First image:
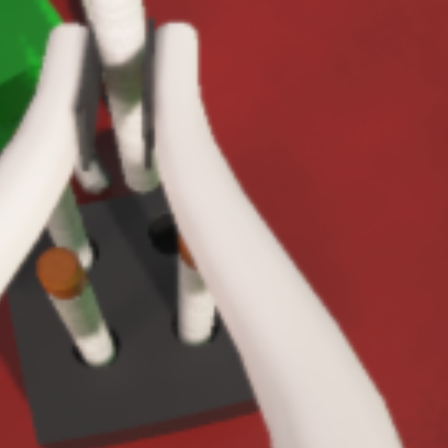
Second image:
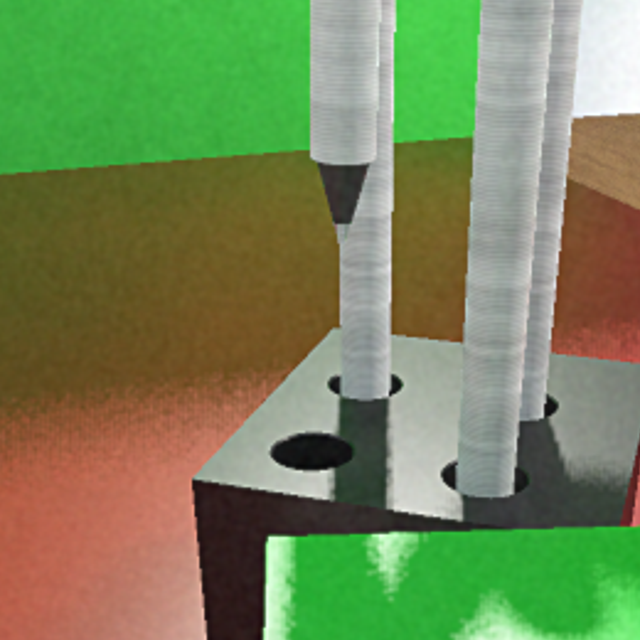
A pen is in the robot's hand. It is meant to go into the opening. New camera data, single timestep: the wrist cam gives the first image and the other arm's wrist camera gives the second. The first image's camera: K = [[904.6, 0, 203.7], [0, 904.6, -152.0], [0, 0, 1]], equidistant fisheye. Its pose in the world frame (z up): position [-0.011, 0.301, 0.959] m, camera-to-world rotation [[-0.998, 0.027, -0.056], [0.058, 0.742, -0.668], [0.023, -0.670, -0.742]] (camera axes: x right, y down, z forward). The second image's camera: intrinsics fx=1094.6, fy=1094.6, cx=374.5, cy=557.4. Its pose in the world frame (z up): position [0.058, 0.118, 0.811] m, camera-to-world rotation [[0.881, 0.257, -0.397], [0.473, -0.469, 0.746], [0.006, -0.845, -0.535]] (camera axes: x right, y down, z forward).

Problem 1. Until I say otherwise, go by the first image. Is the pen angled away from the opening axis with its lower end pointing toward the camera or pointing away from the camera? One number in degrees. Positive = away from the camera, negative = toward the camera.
0
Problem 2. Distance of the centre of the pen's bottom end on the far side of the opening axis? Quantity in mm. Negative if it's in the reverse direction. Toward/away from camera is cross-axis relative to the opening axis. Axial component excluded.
1
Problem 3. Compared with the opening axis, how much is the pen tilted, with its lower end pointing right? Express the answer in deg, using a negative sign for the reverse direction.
1
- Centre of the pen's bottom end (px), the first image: (145, 191)
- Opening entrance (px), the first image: (171, 233)
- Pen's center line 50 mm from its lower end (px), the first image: (129, 89)
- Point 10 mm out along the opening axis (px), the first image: (171, 220)
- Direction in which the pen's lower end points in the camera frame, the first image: [0.00, 0.67, 0.75]
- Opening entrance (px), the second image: (312, 451)
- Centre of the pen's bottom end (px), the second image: (342, 242)
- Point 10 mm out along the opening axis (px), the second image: (311, 382)
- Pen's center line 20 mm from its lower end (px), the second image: (344, 60)
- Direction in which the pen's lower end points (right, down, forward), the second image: [-0.03, 0.84, 0.54]
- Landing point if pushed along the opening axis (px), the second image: (344, 461)
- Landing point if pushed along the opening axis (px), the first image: (149, 231)
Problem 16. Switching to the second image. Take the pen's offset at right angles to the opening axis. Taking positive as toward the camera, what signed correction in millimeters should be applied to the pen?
-3 mm
